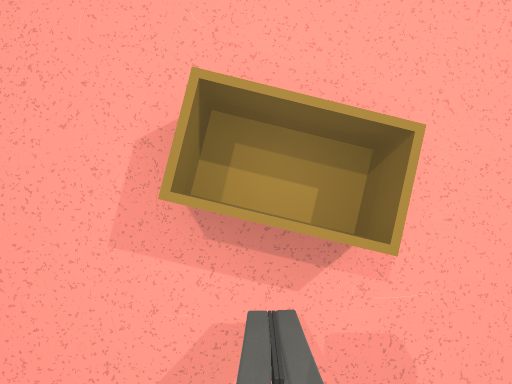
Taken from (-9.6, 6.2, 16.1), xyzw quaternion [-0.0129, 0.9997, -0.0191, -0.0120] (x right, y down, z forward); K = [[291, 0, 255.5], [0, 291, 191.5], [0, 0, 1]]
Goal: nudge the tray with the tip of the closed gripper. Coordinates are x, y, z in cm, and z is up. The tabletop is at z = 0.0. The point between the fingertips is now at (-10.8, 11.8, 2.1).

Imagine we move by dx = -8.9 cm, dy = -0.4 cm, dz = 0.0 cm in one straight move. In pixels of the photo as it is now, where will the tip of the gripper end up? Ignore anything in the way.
(455, 316)

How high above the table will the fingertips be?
2.1 cm

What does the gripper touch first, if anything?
Nothing

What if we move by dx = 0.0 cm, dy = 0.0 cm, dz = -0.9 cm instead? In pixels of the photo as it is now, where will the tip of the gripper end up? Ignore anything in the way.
(270, 314)

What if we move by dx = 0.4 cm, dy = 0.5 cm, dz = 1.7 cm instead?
(265, 352)

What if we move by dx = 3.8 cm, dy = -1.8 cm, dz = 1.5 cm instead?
(185, 292)
